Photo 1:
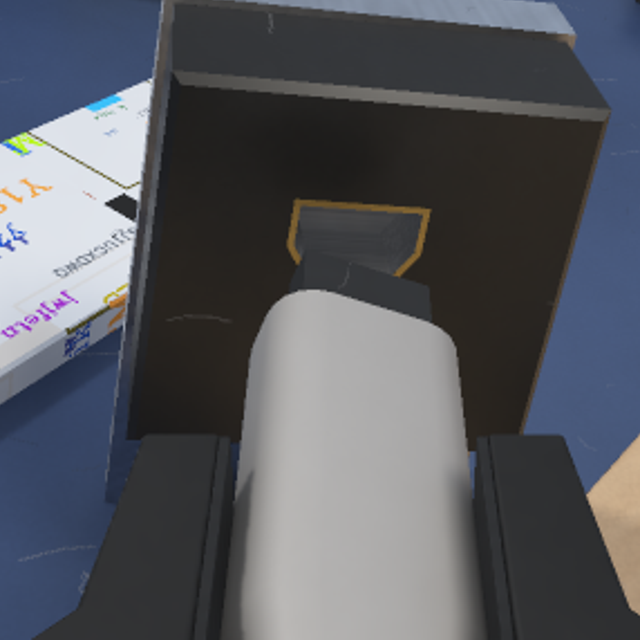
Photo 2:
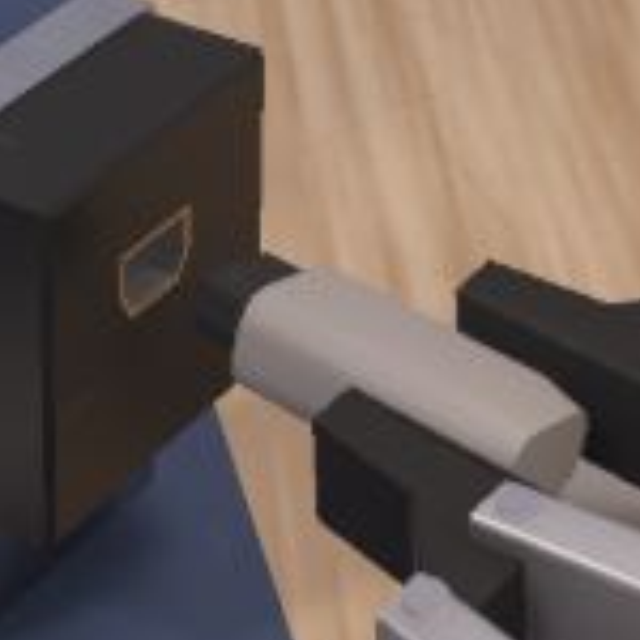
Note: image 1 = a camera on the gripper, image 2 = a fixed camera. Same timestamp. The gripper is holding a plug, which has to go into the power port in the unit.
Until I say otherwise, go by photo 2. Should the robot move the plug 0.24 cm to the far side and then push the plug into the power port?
Not yet. Tilt the plug's back end 7 deg toward the top of the picture and 4 deg to the far side, pivoting on its tip. Twist it 11 deg counterclockwise, as seen from its back end. Then make that move, and guide it straight in.
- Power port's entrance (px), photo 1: [356, 242]
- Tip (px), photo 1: [353, 295]
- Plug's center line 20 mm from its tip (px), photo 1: [353, 459]
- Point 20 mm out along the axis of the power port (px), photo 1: [385, 373]
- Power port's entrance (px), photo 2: [154, 265]
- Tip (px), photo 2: [225, 292]
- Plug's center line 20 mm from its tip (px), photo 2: [366, 368]
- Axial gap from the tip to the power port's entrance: 1.09 cm
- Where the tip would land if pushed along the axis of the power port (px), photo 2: [145, 262]
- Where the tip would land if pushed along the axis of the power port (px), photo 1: [340, 229]
